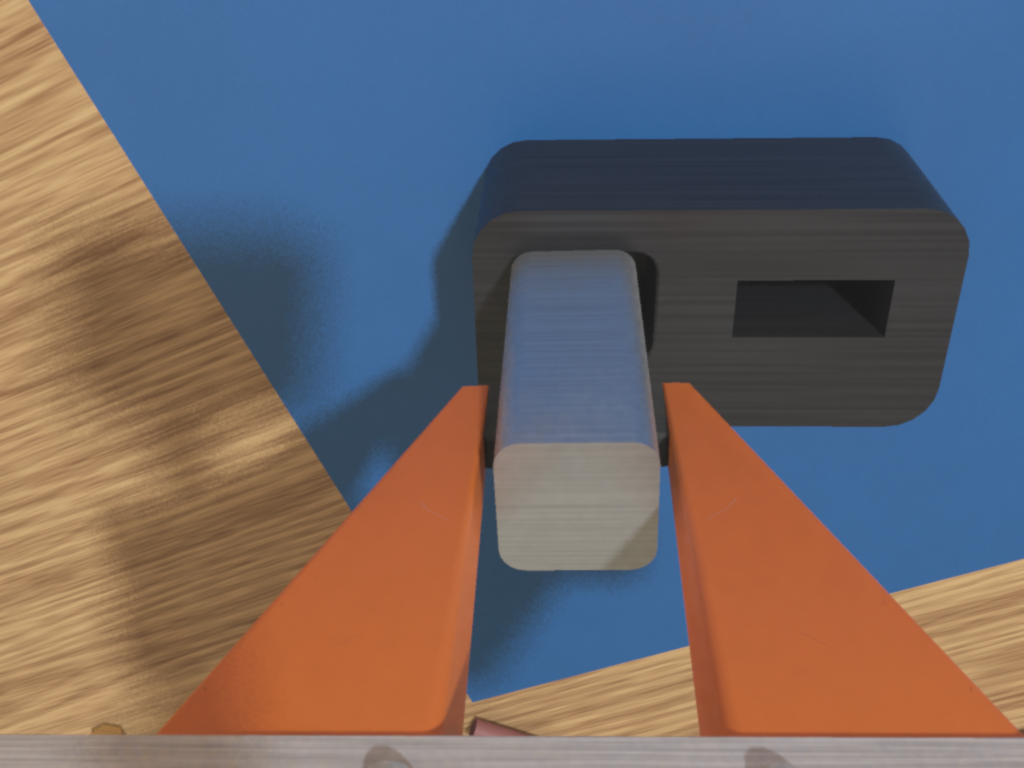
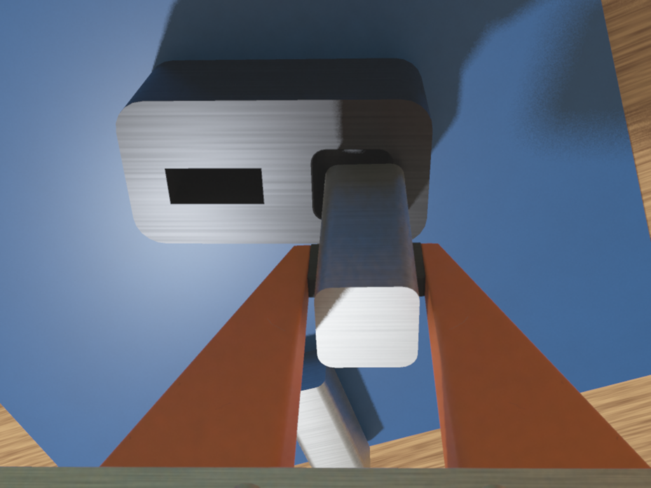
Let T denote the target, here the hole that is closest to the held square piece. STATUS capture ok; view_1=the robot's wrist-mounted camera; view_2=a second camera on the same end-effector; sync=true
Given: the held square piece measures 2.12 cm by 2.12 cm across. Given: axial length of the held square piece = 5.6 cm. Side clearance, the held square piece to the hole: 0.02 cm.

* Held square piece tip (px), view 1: (573, 306)
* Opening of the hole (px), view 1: (593, 309)
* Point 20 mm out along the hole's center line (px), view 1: (596, 368)
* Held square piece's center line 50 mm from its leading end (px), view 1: (576, 482)
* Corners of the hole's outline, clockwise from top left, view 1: (531, 254), (658, 253), (652, 361), (533, 361)
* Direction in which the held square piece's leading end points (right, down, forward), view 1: [0.04, -0.54, 0.84]
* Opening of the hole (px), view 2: (352, 186)
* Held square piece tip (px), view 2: (364, 199)
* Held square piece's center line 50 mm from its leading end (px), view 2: (366, 311)
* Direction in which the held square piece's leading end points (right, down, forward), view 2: [0.04, -0.54, 0.84]
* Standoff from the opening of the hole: 0.31 cm
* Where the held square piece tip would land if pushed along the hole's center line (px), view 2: (364, 193)
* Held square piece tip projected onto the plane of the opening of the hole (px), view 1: (573, 297)
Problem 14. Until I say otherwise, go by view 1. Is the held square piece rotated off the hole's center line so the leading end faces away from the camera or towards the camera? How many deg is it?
0°
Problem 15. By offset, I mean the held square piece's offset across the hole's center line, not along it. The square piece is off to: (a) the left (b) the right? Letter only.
a
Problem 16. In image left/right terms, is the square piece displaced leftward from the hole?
Yes
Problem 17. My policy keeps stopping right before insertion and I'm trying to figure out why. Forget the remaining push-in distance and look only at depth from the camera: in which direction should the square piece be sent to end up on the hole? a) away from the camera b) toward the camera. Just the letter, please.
a
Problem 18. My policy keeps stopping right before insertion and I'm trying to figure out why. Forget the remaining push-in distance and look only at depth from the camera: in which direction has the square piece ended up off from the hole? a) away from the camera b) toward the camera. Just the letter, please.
b
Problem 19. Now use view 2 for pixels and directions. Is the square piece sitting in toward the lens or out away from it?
out
